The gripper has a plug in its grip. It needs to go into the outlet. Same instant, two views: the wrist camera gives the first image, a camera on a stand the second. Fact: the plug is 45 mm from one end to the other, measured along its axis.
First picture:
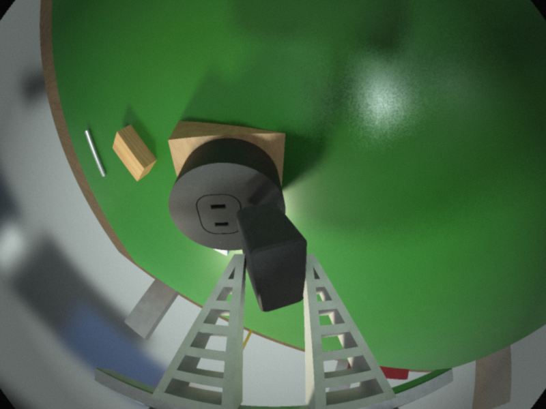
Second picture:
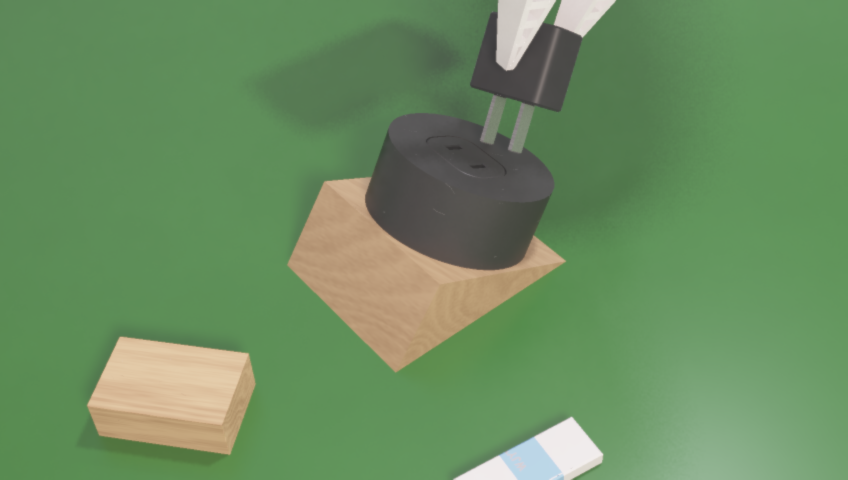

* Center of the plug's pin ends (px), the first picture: (251, 218)
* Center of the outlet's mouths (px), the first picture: (220, 215)
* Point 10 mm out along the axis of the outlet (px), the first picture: (218, 230)
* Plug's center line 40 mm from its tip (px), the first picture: (277, 271)
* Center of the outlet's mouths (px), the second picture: (466, 156)
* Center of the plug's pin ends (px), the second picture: (500, 147)
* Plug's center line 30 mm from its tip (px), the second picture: (524, 65)
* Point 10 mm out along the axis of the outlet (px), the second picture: (476, 131)
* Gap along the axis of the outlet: 2.6 mm
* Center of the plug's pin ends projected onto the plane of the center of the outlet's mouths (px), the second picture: (497, 154)
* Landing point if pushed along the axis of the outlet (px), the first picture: (251, 214)
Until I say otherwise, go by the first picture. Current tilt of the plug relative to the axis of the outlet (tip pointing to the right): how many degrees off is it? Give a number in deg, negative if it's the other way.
-10
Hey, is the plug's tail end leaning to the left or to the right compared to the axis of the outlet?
Right
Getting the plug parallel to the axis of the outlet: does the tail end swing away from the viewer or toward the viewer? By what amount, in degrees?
Away, 18 deg
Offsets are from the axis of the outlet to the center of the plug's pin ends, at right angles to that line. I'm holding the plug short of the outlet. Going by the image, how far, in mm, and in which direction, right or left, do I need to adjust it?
15.9 mm, left
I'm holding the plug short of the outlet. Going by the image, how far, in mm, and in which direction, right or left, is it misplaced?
15.9 mm, right
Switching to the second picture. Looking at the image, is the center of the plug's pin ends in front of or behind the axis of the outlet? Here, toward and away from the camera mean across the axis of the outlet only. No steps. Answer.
Behind
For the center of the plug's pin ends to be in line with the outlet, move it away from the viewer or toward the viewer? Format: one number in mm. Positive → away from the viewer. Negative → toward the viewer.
-12.6
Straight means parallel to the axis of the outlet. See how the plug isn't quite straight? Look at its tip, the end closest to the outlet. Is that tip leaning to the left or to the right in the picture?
Right
